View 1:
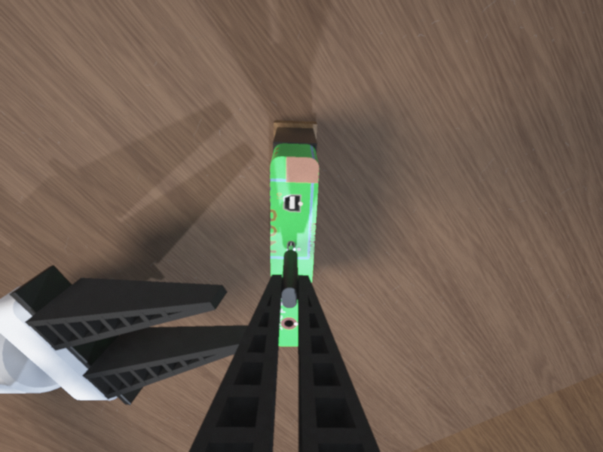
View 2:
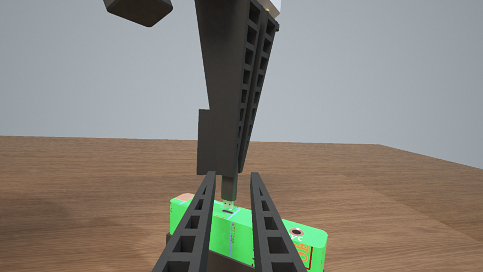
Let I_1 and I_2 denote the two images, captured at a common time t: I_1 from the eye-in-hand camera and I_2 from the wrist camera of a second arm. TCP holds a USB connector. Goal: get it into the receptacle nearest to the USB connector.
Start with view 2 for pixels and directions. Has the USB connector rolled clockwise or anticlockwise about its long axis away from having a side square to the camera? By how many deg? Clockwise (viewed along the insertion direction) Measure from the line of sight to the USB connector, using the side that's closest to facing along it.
Can't tell exactly from this view: somewhere between 33° clockwise and 10° anticlockwise. I'd look again from closer, or from another side.

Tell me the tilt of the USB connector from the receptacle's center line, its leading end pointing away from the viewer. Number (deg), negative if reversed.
0

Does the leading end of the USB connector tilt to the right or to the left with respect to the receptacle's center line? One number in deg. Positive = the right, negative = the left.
0
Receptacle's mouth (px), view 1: [290, 248]
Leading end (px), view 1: [290, 252]
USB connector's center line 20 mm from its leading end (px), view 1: [290, 274]
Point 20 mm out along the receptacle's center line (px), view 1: [290, 270]
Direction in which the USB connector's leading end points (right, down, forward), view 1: [-0.02, -0.45, 0.89]
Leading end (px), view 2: [227, 207]
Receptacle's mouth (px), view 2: [227, 211]
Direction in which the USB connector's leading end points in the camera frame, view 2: [-0.06, 0.99, 0.14]
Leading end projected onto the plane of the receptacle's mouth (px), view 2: [227, 211]
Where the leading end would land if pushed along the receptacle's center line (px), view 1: [291, 248]
